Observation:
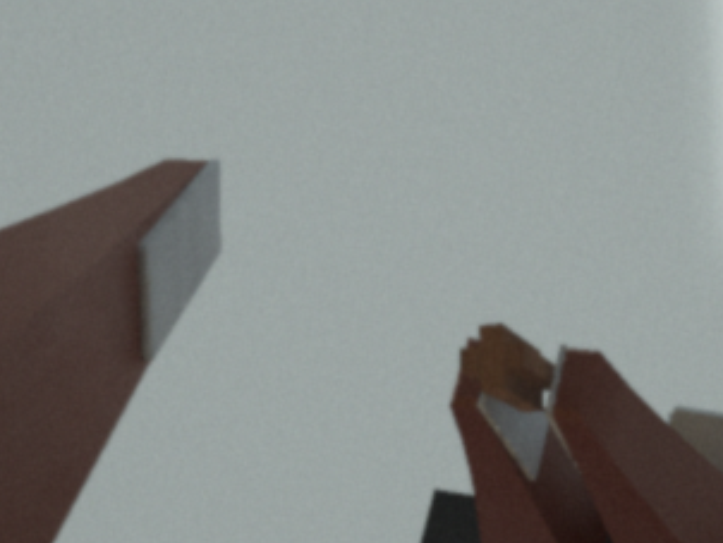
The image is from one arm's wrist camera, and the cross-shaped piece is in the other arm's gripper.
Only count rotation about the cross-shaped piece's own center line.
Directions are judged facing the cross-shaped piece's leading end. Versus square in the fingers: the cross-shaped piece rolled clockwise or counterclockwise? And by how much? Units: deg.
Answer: 11 deg counterclockwise

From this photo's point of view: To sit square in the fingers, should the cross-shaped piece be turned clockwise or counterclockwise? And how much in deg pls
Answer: 11 deg clockwise
